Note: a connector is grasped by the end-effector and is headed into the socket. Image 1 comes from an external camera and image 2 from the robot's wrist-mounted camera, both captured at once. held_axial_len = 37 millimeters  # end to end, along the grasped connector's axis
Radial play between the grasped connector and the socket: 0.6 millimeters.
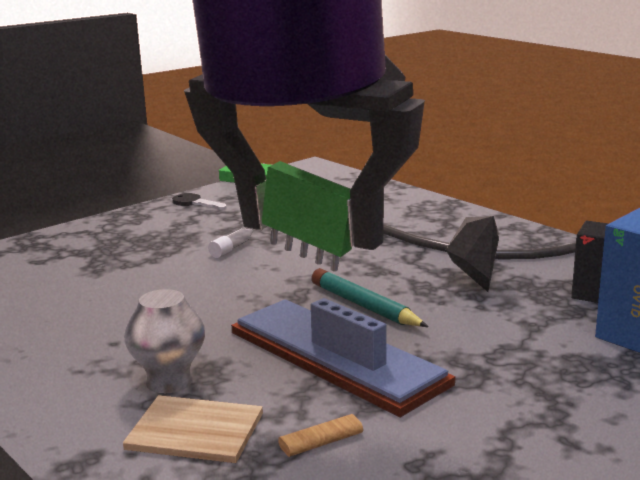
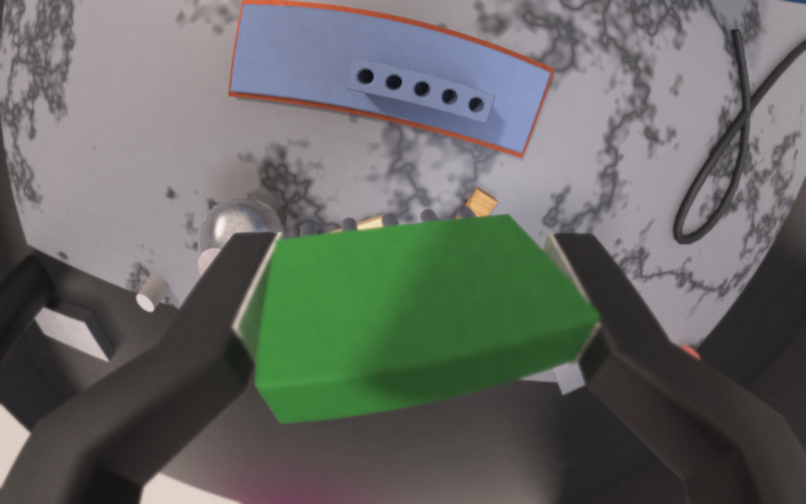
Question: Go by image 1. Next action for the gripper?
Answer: Tilt the connector's back end 9 degrees left and 8 degrees away from the camera, pivoting on its leading end. Turn it 14 degrees clockwise, as seen from its back end. Move the connector 19.4 mm right and 14.5 mm away from the camera. Then slide it straight in.
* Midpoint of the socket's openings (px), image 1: [347, 313]
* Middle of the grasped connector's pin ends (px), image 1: [303, 256]
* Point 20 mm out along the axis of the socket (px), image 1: [346, 273]
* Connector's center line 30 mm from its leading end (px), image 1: [311, 194]
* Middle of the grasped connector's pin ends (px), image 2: [388, 219]
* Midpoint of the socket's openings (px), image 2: [422, 89]
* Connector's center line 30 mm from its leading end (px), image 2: [431, 334]
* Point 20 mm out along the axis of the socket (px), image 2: [428, 96]
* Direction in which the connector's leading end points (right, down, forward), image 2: [-0.22, -0.56, 0.80]
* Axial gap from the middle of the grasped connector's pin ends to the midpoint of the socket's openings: 35.3 mm
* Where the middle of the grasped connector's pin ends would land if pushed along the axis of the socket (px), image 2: [392, 165]
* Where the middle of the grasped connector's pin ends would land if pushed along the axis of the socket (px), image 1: [305, 328]
